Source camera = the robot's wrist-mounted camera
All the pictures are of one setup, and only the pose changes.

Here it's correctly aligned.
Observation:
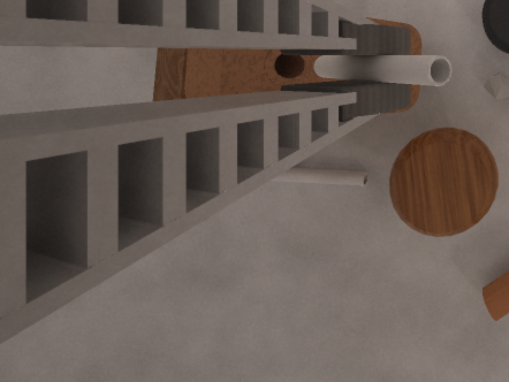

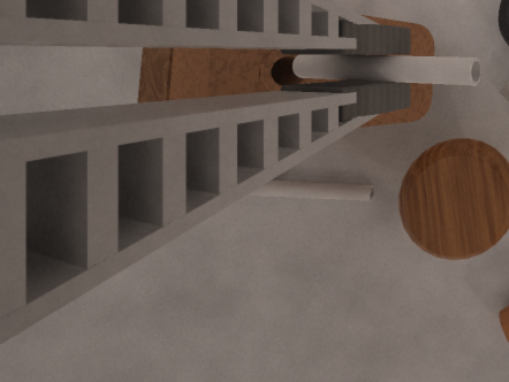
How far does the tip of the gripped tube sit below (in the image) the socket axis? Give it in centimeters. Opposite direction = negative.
-0.2
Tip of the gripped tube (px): (303, 65)
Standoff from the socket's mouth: 1.2 cm
